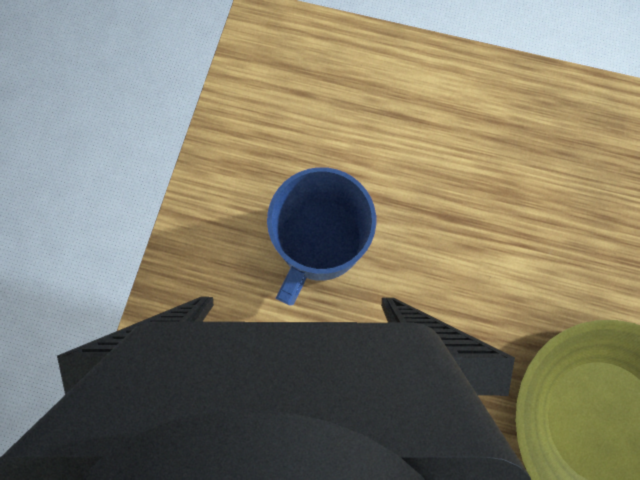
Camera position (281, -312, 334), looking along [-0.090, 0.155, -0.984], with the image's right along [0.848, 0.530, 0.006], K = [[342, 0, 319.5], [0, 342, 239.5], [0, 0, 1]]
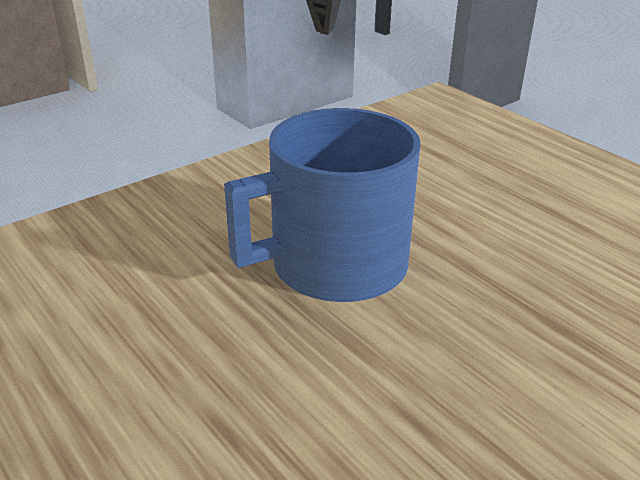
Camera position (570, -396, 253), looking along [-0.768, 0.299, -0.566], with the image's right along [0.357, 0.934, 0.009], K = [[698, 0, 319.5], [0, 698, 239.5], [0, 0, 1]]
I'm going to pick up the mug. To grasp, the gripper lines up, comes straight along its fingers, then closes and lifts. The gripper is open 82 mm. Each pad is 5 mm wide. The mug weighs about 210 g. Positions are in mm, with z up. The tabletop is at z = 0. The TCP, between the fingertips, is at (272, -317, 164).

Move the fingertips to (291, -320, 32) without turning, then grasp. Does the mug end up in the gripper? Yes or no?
No

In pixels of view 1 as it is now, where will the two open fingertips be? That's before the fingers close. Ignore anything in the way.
(275, 316) and (370, 316)

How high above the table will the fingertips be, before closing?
32 mm
